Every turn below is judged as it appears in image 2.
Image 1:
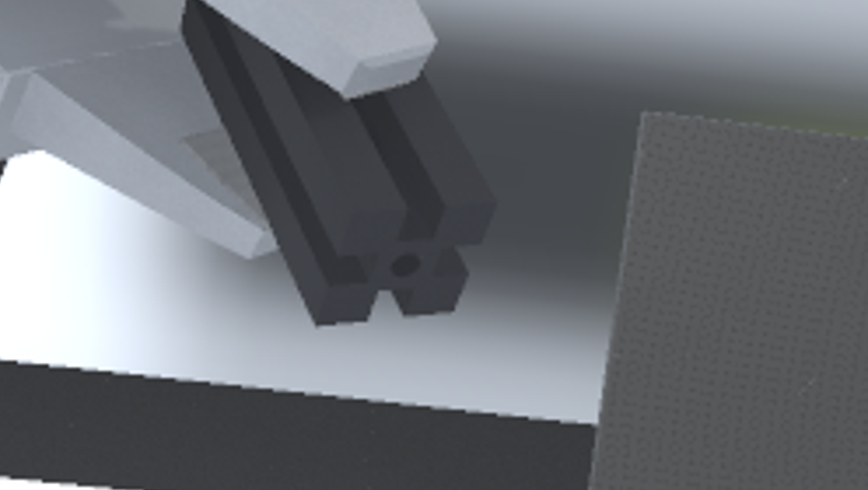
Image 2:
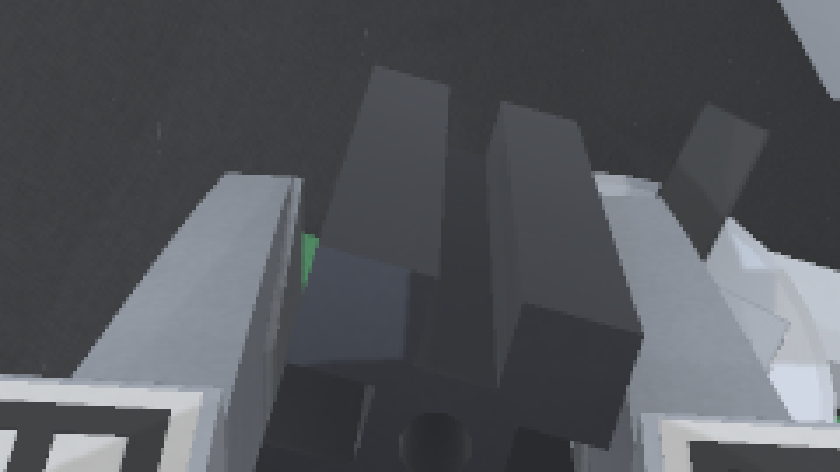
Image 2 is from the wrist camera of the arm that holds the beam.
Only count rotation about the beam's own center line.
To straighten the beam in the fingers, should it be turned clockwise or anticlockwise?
Anticlockwise

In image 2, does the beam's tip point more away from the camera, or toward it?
Away
